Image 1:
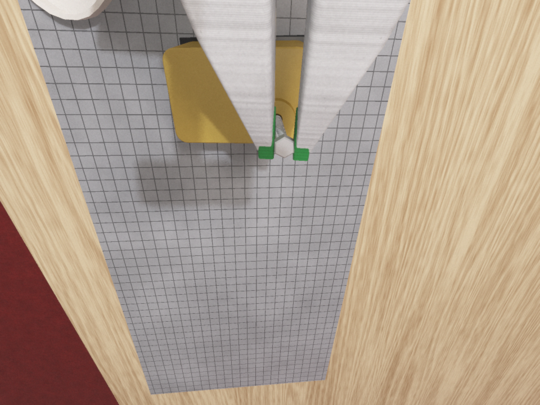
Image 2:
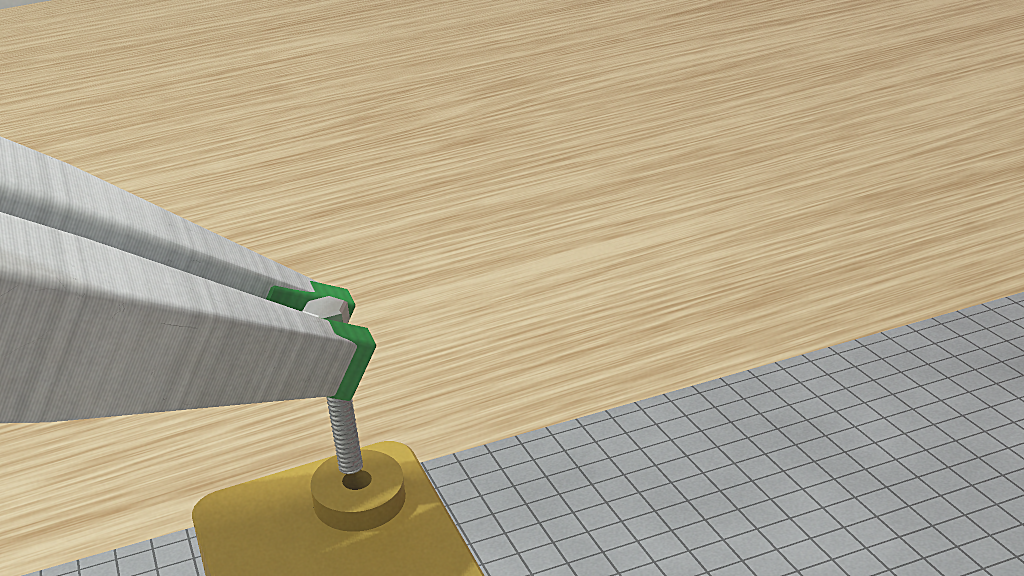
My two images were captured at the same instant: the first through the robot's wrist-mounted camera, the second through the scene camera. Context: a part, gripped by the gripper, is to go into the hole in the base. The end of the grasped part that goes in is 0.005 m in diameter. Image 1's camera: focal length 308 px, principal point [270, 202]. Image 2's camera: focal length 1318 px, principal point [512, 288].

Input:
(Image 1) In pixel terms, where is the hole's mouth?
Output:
[276, 119]
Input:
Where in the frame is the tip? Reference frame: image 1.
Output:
[276, 119]
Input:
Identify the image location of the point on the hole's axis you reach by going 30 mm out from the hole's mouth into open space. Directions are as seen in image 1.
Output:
[273, 141]
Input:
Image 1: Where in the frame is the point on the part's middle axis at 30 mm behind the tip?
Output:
[282, 142]
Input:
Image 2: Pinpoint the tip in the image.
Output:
[351, 467]
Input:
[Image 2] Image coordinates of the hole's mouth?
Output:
[357, 479]
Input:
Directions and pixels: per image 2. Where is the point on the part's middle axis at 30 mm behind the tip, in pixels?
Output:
[328, 335]
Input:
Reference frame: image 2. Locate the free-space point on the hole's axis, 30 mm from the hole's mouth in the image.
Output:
[340, 359]
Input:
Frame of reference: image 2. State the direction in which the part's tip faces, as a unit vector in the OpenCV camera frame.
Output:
[0.08, 0.89, 0.45]
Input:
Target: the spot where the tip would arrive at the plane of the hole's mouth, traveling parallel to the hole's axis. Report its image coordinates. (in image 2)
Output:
[352, 480]
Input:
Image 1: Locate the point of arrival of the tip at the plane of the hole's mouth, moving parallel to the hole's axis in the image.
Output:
[276, 117]
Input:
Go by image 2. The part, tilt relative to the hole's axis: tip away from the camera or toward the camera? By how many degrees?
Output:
toward, 7 degrees
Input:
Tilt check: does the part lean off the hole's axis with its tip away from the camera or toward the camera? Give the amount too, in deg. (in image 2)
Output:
toward, 7 degrees
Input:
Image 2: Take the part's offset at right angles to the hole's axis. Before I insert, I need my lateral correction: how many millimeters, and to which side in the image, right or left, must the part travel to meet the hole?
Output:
0.8 mm, right
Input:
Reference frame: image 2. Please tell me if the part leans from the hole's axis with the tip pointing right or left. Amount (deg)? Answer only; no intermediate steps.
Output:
right, 1 degree
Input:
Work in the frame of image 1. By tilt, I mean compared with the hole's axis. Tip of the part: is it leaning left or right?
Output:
Left.
